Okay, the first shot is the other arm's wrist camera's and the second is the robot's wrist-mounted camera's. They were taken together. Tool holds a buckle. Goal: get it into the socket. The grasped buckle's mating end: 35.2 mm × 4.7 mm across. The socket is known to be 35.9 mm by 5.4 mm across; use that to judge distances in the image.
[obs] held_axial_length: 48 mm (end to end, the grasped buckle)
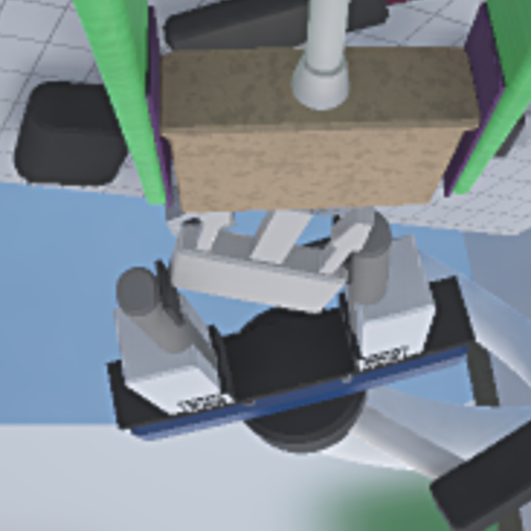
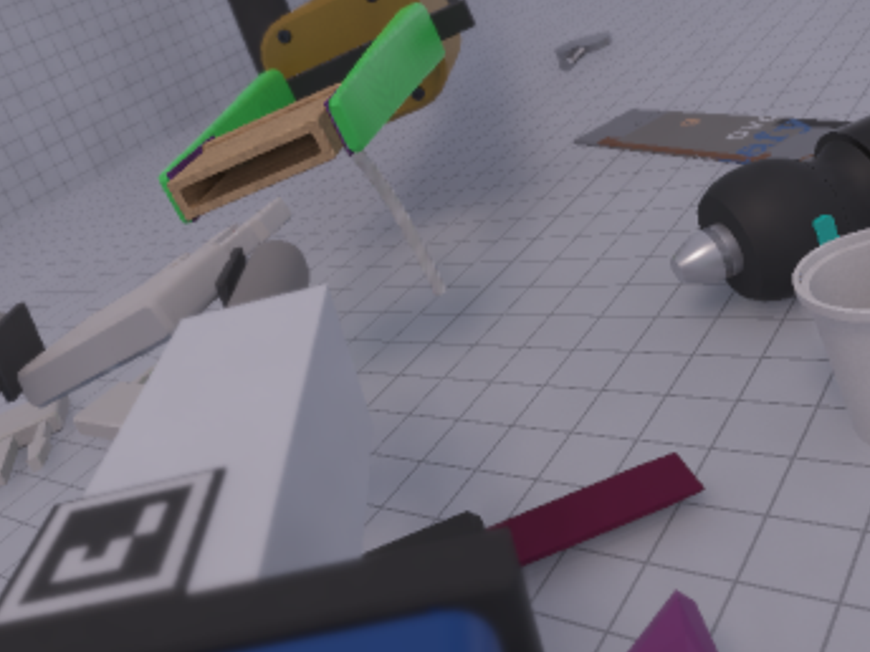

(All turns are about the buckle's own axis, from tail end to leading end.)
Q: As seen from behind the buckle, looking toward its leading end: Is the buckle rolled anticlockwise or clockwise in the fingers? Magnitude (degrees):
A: anticlockwise, 19°
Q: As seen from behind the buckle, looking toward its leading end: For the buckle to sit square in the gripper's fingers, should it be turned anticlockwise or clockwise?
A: clockwise
